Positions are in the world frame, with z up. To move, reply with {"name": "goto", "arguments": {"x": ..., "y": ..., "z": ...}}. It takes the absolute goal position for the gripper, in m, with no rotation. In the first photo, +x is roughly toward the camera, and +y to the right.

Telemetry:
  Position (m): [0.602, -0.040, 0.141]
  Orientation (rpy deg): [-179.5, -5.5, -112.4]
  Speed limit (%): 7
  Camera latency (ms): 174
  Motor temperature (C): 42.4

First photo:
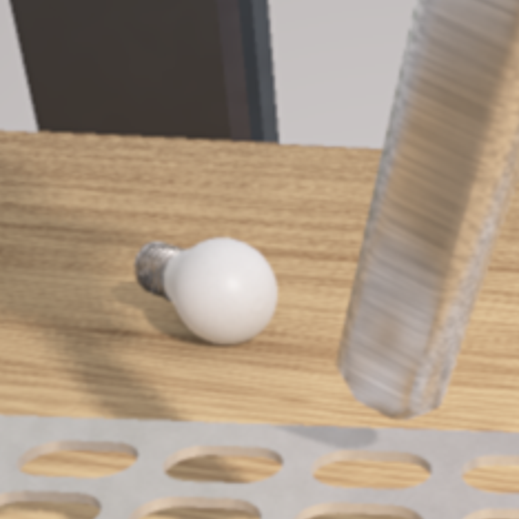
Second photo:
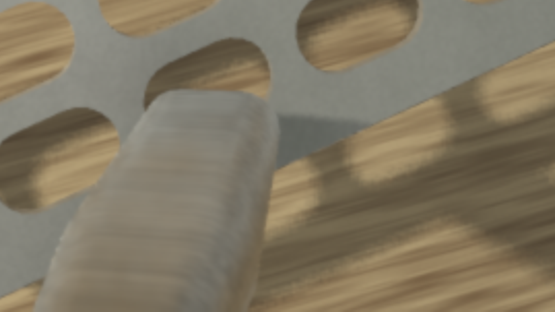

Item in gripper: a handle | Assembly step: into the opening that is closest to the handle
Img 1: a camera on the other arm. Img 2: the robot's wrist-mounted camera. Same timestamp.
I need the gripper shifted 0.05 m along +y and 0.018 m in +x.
{"name": "goto", "arguments": {"x": 0.620, "y": 0.010, "z": 0.141}}
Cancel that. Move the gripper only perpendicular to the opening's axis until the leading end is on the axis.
{"name": "goto", "arguments": {"x": 0.602, "y": -0.042, "z": 0.141}}
